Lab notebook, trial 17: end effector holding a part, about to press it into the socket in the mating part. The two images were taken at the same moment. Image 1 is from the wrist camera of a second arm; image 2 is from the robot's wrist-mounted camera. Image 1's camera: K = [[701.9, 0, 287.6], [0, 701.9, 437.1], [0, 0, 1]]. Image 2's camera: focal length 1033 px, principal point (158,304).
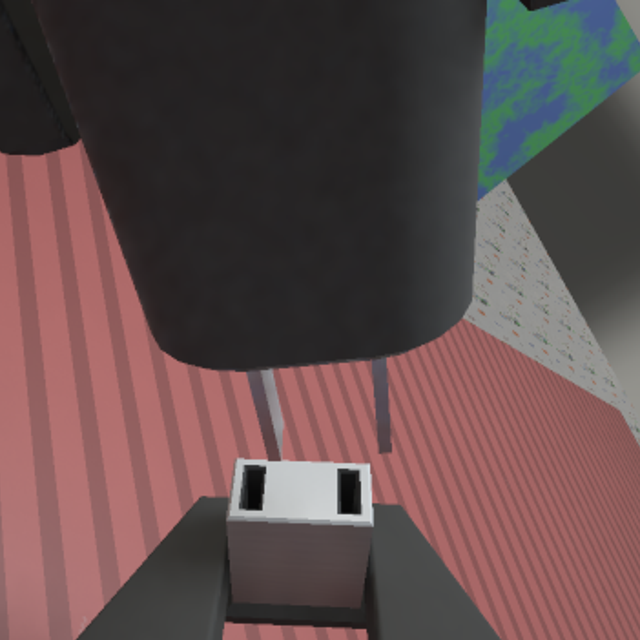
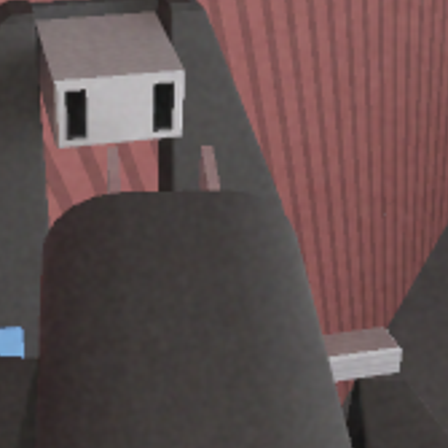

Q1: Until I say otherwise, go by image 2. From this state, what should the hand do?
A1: Swing the part's rear end 9° right, pivoting on its tip. Move the part 2.3 mm left and 3.0 mm toward the camera. Then slide it straight in.

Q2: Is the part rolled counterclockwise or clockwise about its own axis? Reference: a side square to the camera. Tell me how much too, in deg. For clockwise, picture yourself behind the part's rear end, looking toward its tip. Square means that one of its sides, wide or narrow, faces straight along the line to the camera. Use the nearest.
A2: 7° clockwise

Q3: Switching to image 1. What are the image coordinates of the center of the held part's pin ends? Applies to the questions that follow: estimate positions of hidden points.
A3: (329,439)

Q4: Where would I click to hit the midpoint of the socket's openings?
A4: (301,489)

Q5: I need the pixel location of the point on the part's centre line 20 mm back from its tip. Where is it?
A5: (308,299)

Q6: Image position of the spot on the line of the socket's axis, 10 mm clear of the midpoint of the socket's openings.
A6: (303,435)

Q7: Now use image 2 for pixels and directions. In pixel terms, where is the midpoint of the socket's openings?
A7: (120,111)

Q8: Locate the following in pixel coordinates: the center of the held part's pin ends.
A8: (159,164)

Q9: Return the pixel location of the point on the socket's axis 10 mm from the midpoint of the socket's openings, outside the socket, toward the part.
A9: (134,148)

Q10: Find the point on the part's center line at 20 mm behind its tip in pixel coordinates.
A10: (169,258)

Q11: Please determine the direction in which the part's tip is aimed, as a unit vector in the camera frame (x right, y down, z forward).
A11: [-0.06, -0.67, 0.74]

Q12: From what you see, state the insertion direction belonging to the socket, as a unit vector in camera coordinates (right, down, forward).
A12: [-0.22, -0.64, 0.74]

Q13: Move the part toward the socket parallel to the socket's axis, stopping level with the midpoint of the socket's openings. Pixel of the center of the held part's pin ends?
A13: (141,121)

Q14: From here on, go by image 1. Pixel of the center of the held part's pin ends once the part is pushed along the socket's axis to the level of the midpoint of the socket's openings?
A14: (324,502)
